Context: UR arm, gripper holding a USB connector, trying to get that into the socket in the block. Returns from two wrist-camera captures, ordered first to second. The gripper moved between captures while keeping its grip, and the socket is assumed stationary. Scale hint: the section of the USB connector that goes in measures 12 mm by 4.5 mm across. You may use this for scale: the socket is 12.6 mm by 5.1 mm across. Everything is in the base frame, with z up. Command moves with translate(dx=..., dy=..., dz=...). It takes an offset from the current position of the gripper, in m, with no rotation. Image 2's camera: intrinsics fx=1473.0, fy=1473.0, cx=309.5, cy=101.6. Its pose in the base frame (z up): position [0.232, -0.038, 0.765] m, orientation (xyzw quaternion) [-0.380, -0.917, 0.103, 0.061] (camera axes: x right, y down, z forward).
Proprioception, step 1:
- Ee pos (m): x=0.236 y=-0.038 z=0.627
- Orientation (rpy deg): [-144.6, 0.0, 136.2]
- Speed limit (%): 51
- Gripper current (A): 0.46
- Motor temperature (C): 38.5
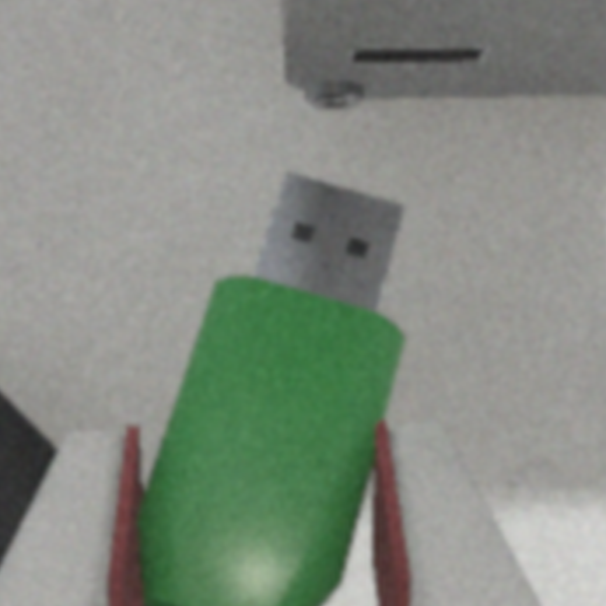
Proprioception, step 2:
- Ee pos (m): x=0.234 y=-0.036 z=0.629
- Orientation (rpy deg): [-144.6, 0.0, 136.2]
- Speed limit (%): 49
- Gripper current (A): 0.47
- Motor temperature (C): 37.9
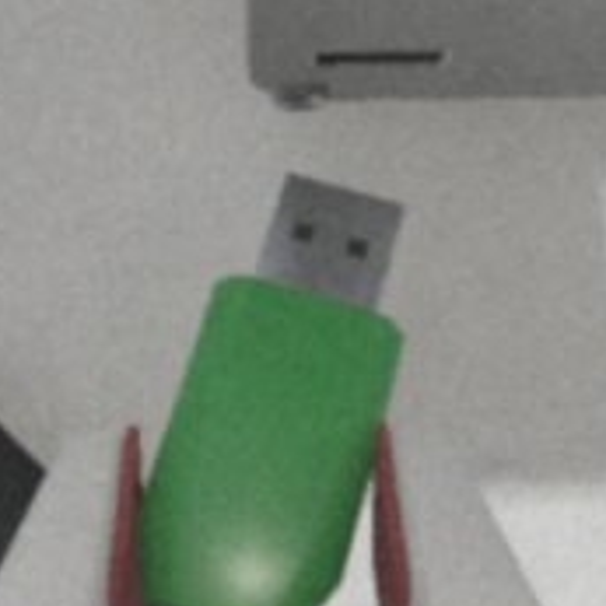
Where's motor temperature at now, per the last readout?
37.9 C
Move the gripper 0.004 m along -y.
translate(dx=0.000, dy=-0.004, dz=0.000)
